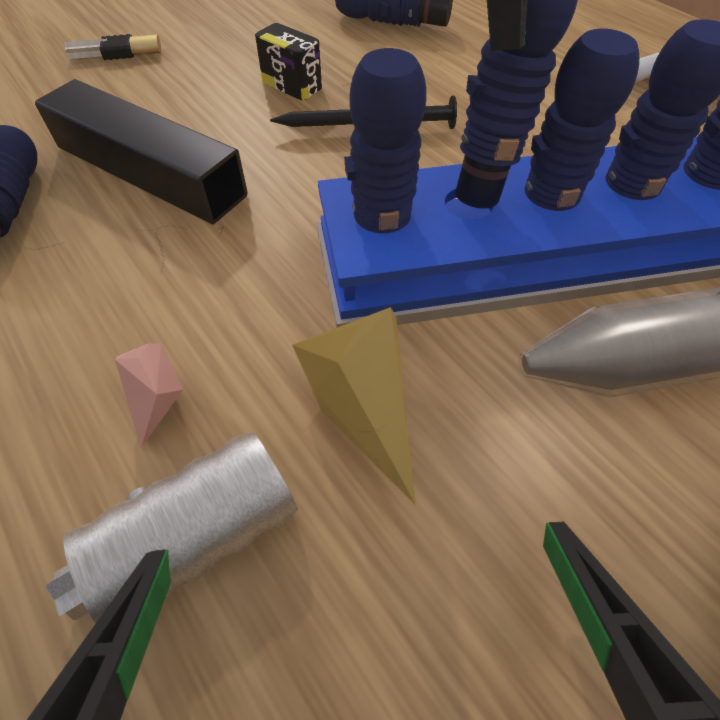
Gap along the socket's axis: 2.5 mm
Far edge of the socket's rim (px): [472, 187]
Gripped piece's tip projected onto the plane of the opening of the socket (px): [475, 204]
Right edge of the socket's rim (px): [493, 207]
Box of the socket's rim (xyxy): [444, 187, 493, 219]
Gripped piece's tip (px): [476, 197]
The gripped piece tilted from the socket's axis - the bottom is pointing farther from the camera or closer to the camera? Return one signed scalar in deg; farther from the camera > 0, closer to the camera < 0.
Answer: -11
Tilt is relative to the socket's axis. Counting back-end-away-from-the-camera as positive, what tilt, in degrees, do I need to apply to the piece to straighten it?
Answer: -11 degrees
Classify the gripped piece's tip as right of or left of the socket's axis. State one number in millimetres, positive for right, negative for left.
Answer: 1.9
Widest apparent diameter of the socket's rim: 49 px
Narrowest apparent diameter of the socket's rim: 32 px
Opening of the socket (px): [469, 202]
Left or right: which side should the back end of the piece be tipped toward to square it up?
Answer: Left
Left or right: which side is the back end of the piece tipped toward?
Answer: Right
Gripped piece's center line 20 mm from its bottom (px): [496, 130]
